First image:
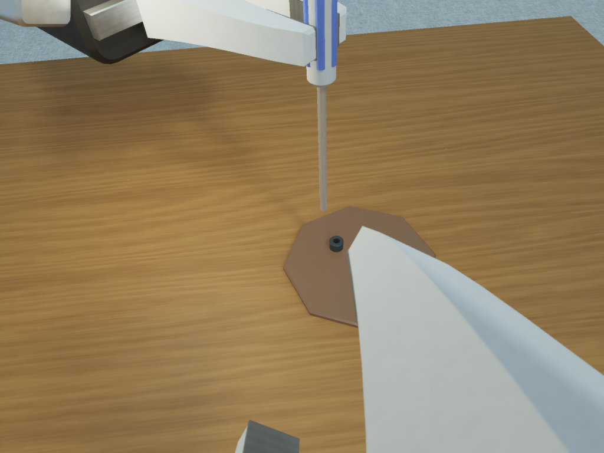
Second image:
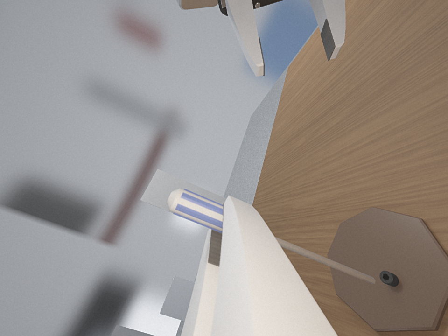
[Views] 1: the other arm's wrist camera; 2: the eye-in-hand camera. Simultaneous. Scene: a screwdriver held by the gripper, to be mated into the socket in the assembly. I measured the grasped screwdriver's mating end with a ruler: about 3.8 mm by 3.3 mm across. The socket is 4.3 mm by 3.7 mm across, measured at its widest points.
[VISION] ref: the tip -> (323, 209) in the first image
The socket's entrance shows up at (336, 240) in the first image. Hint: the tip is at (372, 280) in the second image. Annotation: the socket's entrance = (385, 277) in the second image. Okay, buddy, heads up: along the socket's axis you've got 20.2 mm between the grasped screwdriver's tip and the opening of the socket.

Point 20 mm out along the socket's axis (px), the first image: (336, 217)
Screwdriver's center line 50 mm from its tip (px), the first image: (322, 134)
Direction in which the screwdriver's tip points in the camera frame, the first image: [0.03, 0.65, 0.76]
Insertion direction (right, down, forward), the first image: [0.03, 0.65, 0.76]
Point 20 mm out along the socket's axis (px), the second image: (362, 267)
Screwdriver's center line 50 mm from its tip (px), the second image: (304, 252)
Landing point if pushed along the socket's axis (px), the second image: (397, 290)
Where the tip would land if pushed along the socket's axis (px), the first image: (323, 232)
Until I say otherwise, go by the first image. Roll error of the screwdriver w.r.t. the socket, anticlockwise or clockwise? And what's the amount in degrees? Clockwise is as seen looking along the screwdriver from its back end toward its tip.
Can't tell exactly from this view: probably between 9° clockwise and 29° anticlockwise. I'd look again from closer, or from another side.
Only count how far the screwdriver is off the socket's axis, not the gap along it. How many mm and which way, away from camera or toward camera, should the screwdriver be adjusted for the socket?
5.8 mm toward the camera.
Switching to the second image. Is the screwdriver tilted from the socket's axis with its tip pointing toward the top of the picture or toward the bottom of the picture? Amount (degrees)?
0°
